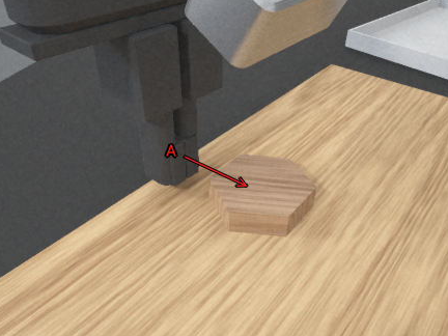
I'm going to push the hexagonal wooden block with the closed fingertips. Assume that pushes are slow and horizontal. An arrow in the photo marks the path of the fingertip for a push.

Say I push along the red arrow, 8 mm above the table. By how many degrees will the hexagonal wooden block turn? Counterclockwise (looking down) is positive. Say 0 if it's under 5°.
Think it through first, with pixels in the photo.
The push goes from (184, 156) to (245, 185).
In the photo, it goes mostly right.
The center of mass is at (261, 192).
The push's line passes through the center of mass.
Pushing right, through the center of mass, slides it with almost no turn.
Answer: 0
